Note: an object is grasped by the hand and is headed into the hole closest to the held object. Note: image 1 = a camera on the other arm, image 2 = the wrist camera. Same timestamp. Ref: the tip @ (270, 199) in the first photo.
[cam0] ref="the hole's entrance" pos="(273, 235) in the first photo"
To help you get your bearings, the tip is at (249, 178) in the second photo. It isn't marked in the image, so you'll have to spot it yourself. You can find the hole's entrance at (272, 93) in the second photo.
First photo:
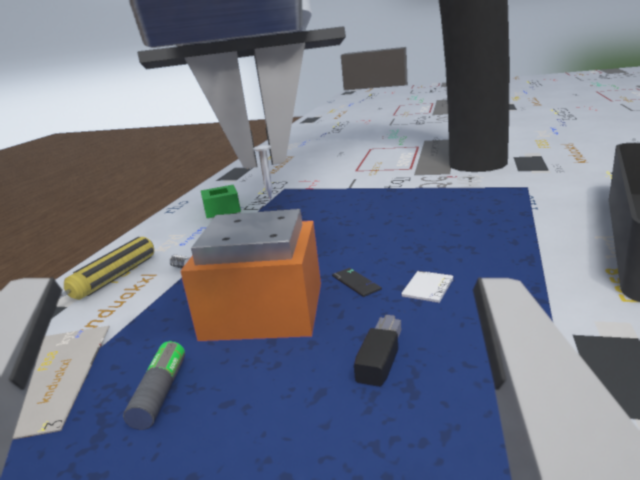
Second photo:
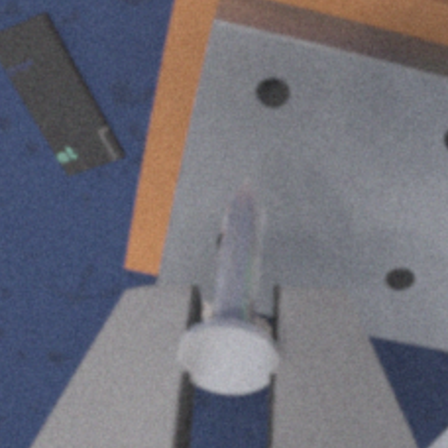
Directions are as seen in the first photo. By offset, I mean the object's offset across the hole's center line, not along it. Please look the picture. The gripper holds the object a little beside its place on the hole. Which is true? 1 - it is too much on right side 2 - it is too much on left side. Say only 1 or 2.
1
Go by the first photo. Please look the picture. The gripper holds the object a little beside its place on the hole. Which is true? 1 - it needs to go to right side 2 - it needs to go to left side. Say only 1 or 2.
2
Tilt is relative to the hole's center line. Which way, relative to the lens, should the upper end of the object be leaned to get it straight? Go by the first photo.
Toward the lens
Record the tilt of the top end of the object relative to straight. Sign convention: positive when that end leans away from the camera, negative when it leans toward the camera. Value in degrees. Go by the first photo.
2°
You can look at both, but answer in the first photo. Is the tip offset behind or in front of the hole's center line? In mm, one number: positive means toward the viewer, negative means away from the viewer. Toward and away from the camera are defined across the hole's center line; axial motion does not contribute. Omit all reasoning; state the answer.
0
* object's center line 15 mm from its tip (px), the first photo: (266, 172)
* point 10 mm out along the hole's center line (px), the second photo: (268, 131)
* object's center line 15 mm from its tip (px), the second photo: (239, 264)
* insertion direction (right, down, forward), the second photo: [0.00, -0.60, 0.80]
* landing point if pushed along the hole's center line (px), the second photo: (262, 89)
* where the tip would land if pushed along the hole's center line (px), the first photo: (276, 235)
